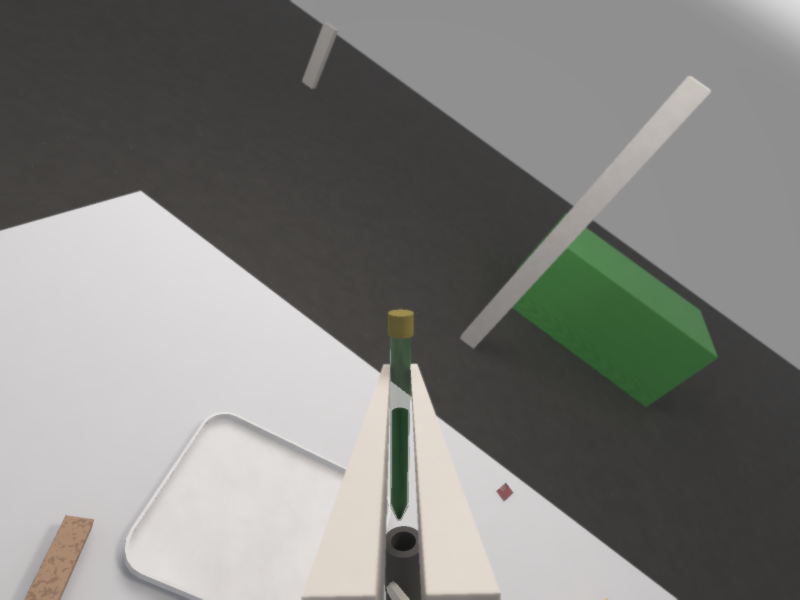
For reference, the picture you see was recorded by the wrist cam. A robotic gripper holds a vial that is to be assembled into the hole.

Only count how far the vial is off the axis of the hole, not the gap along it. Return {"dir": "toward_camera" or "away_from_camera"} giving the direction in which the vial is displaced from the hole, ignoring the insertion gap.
{"dir": "away_from_camera"}
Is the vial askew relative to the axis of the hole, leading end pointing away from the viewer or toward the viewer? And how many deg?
Toward, 2 deg
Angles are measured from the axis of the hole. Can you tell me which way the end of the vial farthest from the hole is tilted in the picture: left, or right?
Right
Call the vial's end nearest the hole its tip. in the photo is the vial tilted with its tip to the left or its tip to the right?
left
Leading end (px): (399, 519)
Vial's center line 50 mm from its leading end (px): (400, 420)
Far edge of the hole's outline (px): (403, 531)
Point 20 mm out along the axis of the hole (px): (402, 504)
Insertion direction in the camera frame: [0.02, 0.96, 0.28]
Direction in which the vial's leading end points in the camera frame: [-0.01, 0.97, 0.24]
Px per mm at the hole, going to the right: 2.2
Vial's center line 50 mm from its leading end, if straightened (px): (396, 422)
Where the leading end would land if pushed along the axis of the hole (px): (399, 532)
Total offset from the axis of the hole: 5.6 mm
